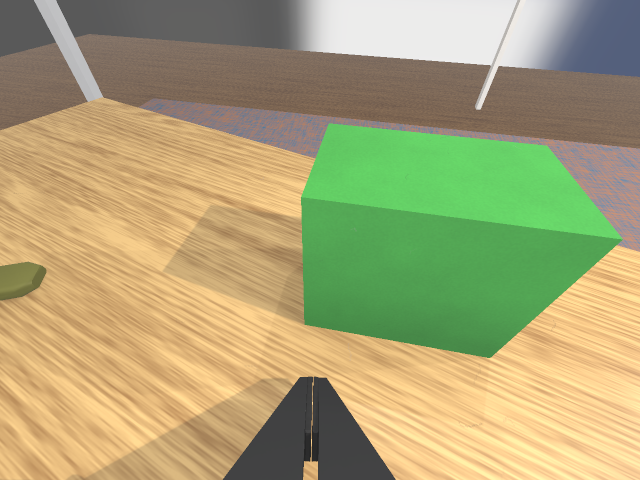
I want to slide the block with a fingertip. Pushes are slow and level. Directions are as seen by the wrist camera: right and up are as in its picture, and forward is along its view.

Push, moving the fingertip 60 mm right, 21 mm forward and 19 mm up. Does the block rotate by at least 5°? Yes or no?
Yes
